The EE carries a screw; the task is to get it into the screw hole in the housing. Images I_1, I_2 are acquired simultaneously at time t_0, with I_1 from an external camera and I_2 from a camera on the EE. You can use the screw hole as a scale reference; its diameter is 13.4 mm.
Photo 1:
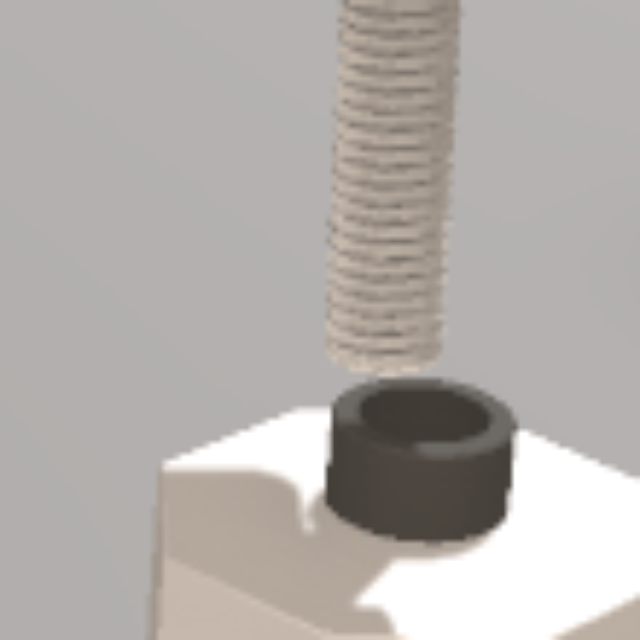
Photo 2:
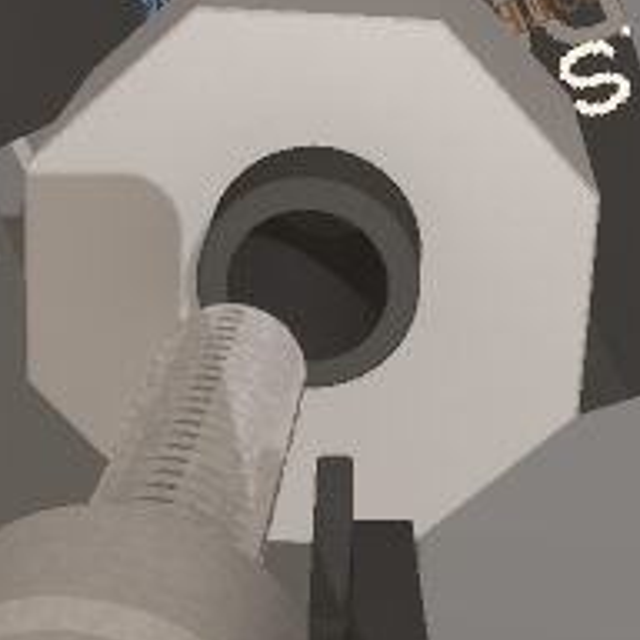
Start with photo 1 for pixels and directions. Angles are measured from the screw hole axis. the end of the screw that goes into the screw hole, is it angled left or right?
right
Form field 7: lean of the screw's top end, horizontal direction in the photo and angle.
Left, 2°
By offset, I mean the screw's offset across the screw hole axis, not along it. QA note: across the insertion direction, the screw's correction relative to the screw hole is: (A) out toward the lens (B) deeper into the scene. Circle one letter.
B
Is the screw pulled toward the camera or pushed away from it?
pulled
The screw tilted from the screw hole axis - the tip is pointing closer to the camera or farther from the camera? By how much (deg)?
0°
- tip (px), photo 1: (383, 352)
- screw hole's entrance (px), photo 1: (424, 414)
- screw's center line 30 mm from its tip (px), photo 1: (397, 65)
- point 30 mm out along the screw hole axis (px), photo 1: (450, 135)
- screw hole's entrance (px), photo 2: (307, 286)
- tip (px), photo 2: (233, 370)
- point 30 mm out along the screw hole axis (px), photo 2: (279, 442)
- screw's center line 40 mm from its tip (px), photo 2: (142, 626)
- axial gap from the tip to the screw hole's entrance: 8.4 mm
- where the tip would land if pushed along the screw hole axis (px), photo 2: (244, 330)
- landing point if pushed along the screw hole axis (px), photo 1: (376, 430)
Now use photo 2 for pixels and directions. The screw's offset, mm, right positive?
-4.3 mm
